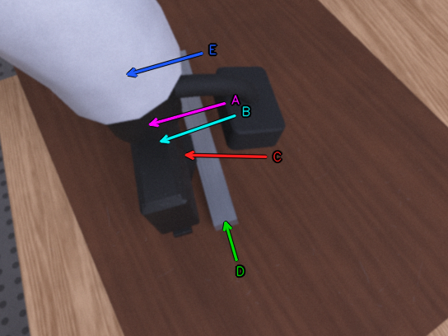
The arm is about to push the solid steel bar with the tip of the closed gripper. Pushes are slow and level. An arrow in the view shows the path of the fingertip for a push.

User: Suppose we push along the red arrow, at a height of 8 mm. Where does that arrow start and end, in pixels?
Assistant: From (265, 156) to (186, 155)

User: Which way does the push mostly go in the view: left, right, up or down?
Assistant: left

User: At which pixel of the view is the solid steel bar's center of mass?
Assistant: (199, 130)

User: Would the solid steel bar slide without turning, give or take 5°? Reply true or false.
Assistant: false
